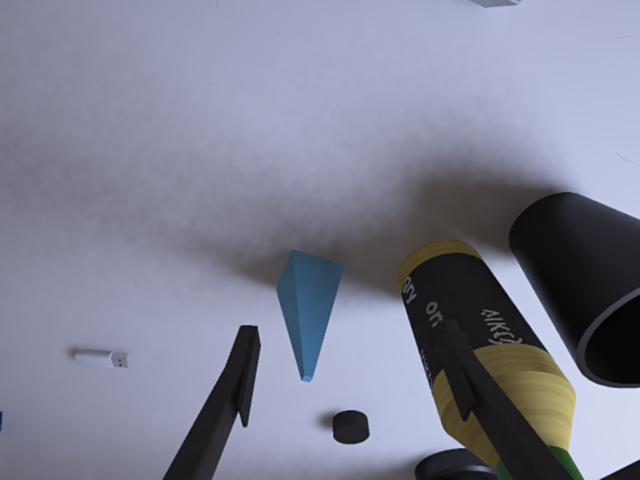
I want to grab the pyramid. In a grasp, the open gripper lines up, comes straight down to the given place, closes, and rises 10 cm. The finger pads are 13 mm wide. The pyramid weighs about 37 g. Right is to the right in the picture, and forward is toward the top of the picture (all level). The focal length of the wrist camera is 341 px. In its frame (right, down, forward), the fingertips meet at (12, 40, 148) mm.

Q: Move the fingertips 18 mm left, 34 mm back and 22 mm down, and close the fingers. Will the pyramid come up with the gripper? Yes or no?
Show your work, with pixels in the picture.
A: Open fingertips: (237, 348) and (377, 344)
Their height above the table: 59 mm
Way in: clear.
The fingers overlap it by 20 mm from their tips.
Width at the pads: 15 mm
Once gripped, the pads press on it about 15° from head-on.
Weight: about 37 g
Center of mass: (309, 300), 0 mm horizontally from the middle of where it's gripped
The pads can hold that.
Answer: Yes

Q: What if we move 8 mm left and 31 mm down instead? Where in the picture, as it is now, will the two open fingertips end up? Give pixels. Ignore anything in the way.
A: (253, 287) and (401, 283)

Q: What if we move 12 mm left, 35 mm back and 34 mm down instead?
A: (253, 331) and (386, 327)

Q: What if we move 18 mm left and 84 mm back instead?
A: (242, 438) and (376, 435)

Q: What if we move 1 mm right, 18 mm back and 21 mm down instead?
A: (269, 328) and (417, 324)
